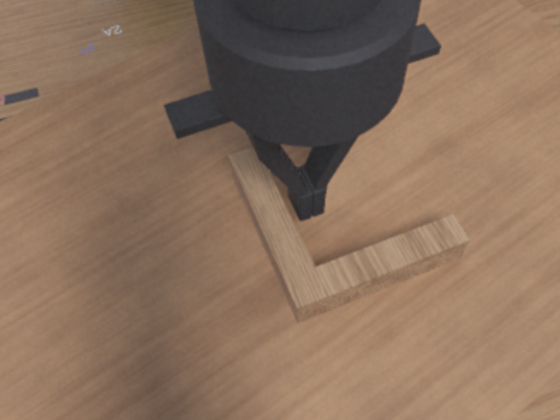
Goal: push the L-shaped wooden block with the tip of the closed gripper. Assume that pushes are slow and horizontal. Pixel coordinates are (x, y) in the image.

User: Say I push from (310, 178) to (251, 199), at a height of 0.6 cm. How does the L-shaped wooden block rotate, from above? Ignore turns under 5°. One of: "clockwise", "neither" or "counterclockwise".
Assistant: counterclockwise
